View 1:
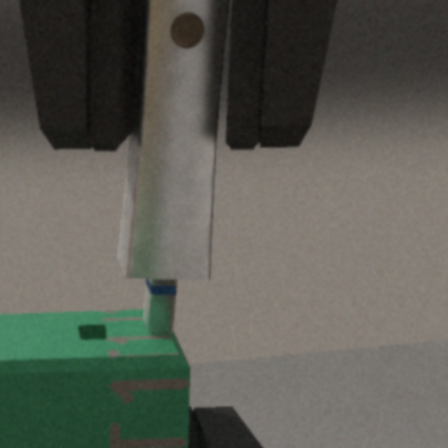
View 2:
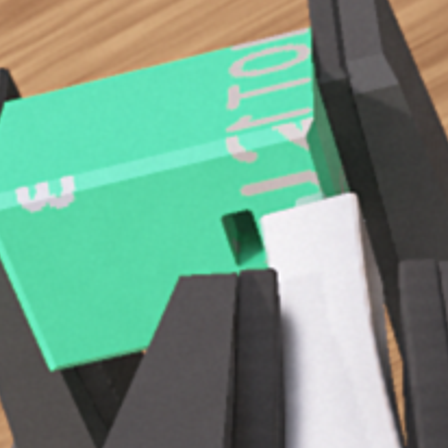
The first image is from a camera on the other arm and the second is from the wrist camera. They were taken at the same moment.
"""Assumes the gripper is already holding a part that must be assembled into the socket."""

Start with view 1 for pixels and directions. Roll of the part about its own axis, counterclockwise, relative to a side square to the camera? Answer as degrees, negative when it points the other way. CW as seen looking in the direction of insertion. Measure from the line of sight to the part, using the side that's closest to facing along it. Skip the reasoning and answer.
8

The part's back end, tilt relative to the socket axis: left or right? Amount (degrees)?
3° right

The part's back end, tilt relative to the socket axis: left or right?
Right

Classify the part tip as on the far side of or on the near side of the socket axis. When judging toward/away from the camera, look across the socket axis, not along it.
Far side

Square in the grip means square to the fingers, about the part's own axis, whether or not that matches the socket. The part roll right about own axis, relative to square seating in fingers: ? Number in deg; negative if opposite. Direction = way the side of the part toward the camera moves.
12

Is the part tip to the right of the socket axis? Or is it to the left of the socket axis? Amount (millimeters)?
5.3 mm right

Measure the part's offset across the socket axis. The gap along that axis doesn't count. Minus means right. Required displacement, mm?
5.3 mm
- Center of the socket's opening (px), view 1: [93, 332]
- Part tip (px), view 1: [157, 326]
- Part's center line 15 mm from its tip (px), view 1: [172, 133]
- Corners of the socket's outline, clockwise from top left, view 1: [77, 325], [105, 324], [109, 339], [80, 340]
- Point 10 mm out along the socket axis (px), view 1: [92, 207]
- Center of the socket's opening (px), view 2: [244, 238]
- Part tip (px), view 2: [317, 219]
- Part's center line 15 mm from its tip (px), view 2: [333, 336]
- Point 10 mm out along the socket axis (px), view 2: [241, 316]
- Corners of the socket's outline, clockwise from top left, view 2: [219, 215], [251, 207], [268, 260], [237, 268]
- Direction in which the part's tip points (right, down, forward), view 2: [-0.10, -0.59, 0.80]
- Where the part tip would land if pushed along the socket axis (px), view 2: [317, 218]
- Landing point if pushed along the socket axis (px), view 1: [157, 328]

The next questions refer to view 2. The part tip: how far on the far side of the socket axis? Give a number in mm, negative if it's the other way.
-1.7
